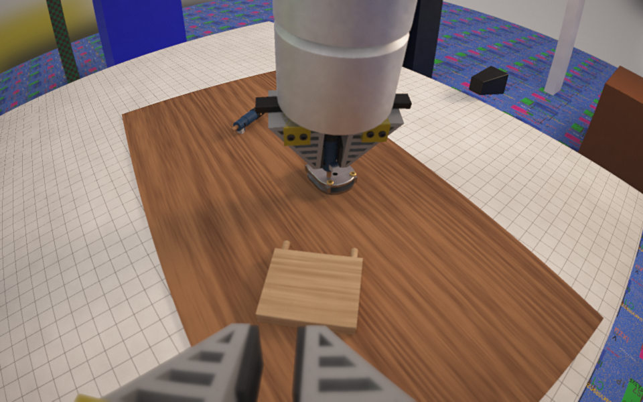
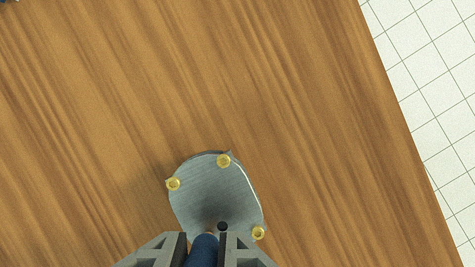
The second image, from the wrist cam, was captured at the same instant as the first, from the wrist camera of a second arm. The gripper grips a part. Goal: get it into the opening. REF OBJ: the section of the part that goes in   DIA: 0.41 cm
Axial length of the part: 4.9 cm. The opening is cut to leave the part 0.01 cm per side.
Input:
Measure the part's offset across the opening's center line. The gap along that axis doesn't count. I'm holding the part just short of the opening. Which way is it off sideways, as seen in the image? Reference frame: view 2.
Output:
Left.

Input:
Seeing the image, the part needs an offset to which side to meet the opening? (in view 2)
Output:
The right

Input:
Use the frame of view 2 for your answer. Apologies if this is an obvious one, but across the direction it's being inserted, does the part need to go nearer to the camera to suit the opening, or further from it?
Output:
nearer

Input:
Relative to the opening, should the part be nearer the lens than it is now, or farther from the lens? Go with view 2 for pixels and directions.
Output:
Nearer
